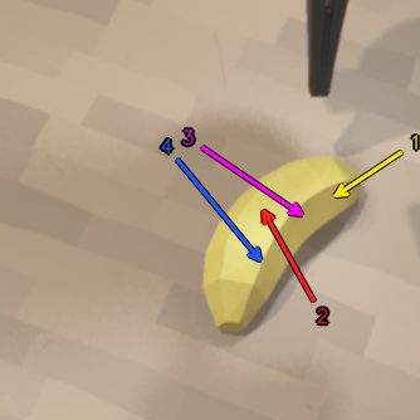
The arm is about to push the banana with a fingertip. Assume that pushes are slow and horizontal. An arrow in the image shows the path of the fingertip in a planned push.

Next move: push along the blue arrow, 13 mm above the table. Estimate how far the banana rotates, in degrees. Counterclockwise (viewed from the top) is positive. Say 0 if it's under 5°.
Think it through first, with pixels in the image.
The push goes from (177, 160) to (259, 259).
In the image, it goes mostly down.
The center of mass is at (275, 226).
The push's line passes left of the center of mass.
Pushing down, left of the center of mass, turns it counterclockwise.
Answer: 34
